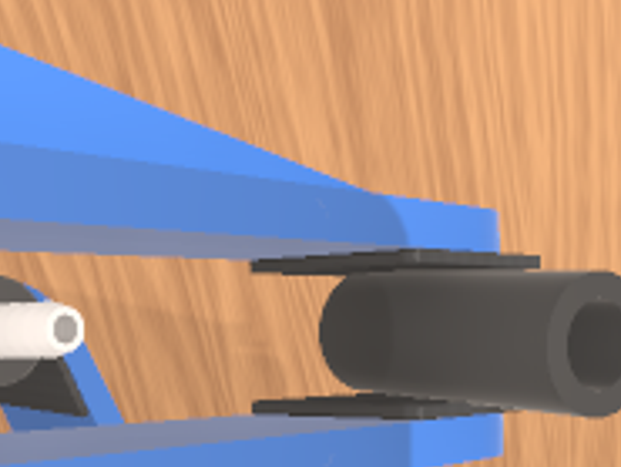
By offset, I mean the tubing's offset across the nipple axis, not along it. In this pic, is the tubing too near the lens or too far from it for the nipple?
Too far
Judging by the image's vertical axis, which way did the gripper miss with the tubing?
Down
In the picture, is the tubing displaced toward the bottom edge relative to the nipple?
Yes
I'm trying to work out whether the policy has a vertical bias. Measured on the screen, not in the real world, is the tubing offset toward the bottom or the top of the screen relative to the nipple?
Bottom
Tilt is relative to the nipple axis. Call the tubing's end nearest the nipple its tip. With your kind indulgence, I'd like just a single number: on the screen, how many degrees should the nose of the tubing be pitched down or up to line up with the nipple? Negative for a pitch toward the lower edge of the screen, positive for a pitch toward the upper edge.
-3°
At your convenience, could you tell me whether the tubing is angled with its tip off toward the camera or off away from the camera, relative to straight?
Away
